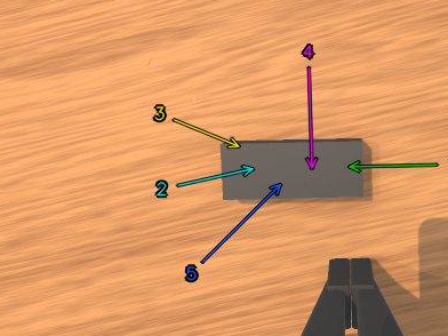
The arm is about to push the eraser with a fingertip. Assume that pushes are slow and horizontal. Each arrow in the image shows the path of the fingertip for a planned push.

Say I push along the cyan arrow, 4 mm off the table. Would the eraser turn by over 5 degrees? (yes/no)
no
